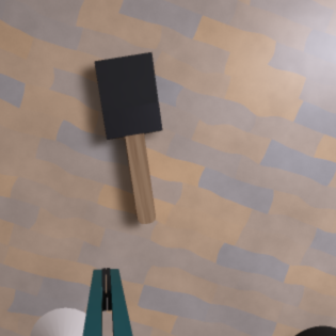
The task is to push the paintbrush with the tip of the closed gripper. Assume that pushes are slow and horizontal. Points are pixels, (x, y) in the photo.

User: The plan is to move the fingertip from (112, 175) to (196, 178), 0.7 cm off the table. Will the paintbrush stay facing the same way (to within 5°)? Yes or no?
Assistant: No
